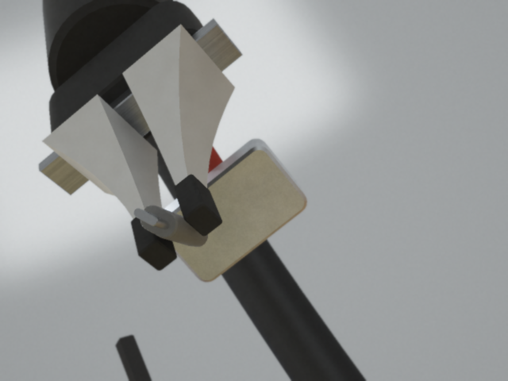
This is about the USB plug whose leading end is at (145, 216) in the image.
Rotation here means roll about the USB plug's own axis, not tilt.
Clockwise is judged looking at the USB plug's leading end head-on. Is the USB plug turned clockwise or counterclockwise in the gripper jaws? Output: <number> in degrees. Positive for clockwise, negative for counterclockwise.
-28
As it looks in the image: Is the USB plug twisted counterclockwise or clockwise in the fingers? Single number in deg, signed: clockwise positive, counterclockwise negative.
-28
